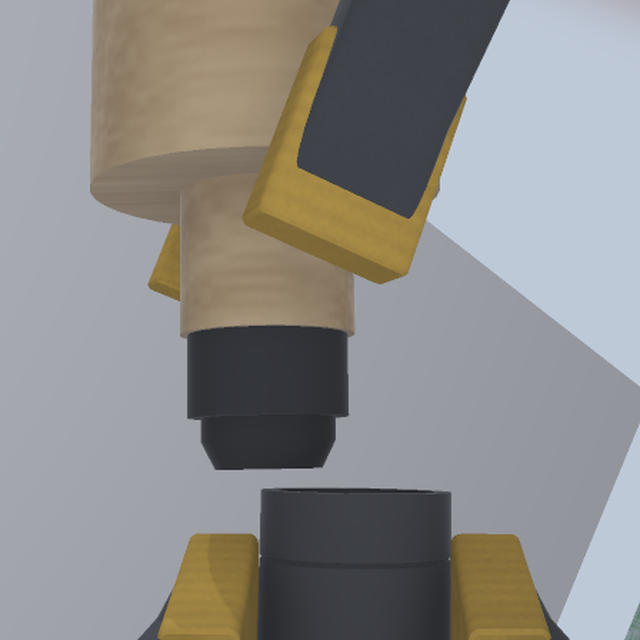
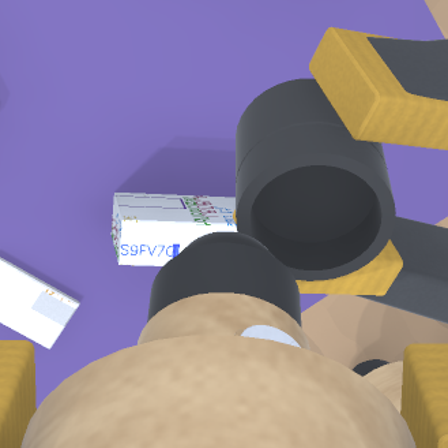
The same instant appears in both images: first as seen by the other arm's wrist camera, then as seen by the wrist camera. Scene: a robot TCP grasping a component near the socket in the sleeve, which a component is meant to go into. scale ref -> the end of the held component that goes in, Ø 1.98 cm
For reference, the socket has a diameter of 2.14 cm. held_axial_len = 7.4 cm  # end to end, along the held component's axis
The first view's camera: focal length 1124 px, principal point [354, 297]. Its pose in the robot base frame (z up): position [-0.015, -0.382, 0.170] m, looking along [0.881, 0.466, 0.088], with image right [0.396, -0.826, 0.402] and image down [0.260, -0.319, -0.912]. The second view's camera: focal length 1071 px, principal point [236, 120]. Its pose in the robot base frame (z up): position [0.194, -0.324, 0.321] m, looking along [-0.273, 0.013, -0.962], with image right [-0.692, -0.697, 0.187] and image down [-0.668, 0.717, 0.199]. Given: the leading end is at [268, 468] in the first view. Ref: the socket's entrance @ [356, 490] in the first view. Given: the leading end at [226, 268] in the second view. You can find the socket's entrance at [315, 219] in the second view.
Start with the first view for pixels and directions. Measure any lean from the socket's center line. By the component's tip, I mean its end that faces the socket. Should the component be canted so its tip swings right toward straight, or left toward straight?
Left

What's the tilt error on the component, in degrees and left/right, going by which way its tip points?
2° right

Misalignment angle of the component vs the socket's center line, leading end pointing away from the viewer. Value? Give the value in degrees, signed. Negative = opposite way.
-1

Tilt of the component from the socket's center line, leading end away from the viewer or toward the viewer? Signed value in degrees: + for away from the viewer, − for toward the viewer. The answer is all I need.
-1

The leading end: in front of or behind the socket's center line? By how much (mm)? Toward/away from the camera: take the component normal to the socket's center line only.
behind, 11 mm

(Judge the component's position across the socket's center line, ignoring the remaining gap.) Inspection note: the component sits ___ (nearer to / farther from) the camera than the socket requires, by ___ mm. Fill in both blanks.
Farther from, 11 mm

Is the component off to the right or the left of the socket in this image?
The left

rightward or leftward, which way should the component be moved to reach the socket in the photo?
rightward
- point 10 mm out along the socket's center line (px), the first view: [357, 417]
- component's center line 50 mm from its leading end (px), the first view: [266, 137]
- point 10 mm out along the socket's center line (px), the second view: [320, 259]
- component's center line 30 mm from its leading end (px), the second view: [221, 411]
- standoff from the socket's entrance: 3 mm
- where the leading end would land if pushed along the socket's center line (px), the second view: [226, 257]
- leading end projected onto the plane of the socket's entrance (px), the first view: [268, 487]

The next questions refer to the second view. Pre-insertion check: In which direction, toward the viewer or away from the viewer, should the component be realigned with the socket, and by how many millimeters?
Toward the viewer, 7 mm

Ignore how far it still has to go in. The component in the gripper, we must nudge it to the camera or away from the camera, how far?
To the camera, 7 mm.
